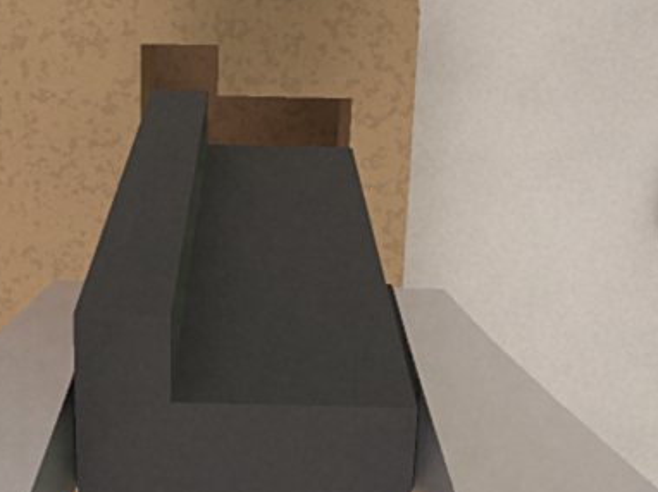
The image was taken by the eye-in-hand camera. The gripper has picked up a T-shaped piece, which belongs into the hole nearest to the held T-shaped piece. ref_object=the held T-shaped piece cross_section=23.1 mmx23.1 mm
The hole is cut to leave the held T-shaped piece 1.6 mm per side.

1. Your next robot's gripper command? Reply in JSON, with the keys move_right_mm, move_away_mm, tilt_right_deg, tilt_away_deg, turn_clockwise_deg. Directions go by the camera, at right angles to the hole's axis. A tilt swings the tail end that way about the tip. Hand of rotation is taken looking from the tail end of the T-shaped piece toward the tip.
{"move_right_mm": -0.9, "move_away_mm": -1.0, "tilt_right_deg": 0, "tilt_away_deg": 0, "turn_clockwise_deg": 0}
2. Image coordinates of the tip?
(251, 187)
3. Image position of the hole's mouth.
(245, 147)
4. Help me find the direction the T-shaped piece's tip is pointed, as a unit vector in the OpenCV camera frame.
[0.01, -0.26, 0.96]
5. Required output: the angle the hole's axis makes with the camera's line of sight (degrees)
19°
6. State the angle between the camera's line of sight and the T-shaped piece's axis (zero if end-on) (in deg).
21°
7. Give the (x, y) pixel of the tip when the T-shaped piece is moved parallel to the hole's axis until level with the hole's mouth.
(251, 154)
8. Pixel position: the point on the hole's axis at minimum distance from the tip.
(244, 179)
